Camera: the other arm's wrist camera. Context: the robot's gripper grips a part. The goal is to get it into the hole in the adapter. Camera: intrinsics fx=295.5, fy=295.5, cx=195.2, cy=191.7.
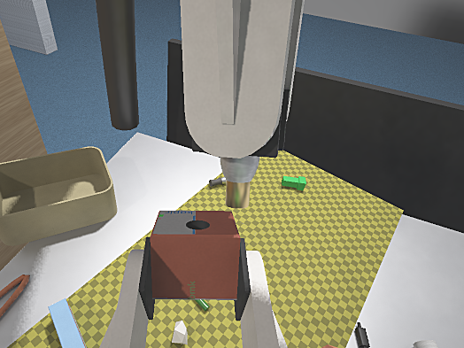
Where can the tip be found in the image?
(237, 204)

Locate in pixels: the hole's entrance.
(197, 224)

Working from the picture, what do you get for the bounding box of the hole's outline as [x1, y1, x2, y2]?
[185, 220, 209, 229]

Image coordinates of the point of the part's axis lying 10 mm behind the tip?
(238, 171)

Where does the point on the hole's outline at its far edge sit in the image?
(198, 220)

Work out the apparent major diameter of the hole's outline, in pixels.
24 px

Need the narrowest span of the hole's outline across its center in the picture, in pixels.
9 px

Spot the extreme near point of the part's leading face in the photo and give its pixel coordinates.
(237, 208)

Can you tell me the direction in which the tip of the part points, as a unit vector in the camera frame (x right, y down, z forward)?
[-0.01, 0.96, 0.29]

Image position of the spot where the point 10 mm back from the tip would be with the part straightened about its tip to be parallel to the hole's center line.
(238, 171)

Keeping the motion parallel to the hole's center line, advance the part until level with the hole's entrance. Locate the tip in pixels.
(235, 230)

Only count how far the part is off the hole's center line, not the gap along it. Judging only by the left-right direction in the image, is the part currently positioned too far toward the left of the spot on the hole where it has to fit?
No

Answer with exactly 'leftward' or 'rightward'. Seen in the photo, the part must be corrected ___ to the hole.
leftward

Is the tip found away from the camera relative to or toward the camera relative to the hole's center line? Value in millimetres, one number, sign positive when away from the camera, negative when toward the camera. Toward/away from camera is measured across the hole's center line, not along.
-2.9

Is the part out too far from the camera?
No

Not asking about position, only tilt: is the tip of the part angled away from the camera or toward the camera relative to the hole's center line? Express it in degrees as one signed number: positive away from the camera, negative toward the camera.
0

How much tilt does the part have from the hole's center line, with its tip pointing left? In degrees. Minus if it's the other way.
0
